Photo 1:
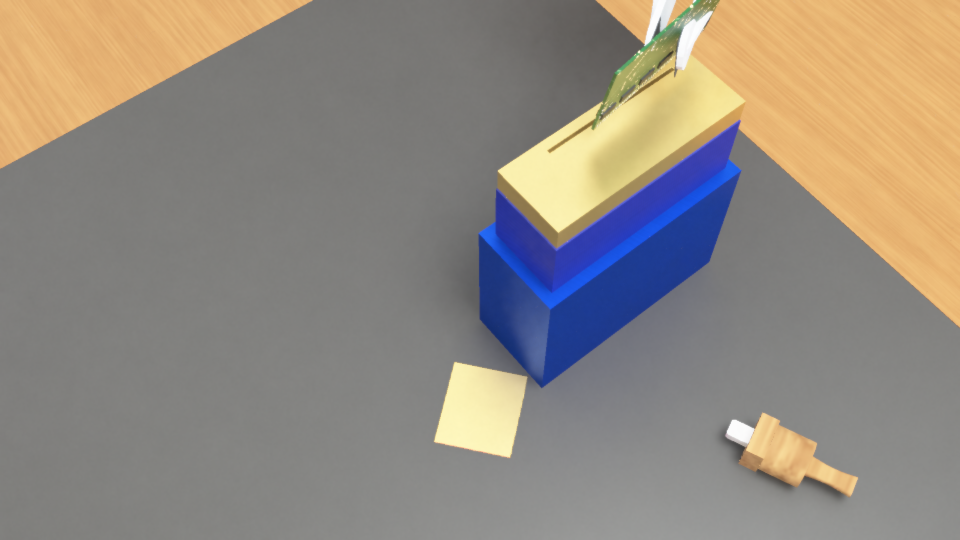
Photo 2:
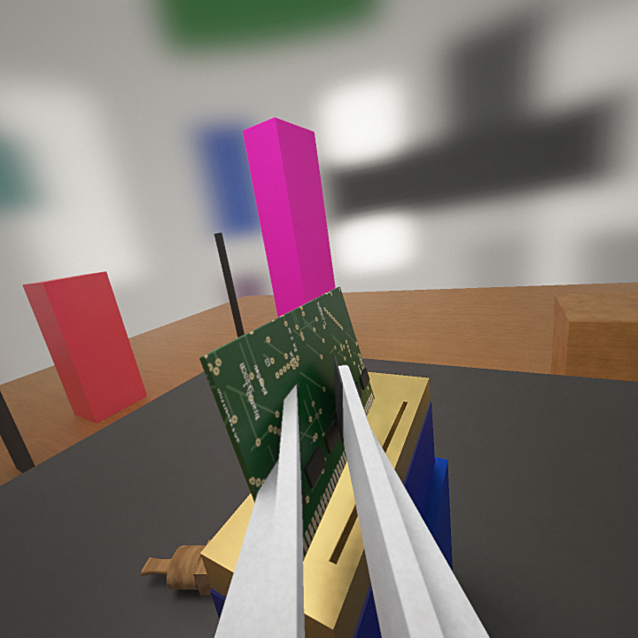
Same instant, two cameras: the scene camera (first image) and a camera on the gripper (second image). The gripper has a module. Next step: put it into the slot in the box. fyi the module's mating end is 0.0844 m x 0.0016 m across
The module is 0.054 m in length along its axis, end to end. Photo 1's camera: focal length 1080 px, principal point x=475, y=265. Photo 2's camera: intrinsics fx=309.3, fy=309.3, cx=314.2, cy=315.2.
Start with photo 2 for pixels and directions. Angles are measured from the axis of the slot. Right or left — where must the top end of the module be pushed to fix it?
It must be pushed to the right.
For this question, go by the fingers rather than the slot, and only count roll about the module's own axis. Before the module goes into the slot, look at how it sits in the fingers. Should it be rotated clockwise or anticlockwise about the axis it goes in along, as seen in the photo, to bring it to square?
It should be rotated anticlockwise.
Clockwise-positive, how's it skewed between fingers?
+26.5°
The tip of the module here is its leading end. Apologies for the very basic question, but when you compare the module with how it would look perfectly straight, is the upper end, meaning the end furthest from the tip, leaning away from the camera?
Yes
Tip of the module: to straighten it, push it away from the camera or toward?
Away
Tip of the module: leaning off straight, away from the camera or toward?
Toward
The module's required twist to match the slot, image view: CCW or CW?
CW
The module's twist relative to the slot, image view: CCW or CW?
CCW
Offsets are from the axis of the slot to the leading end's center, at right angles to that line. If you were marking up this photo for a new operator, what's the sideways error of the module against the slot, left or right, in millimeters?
Left, 11.9 mm
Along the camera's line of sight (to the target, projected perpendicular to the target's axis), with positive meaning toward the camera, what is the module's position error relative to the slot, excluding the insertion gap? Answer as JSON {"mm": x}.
{"mm": 14.8}
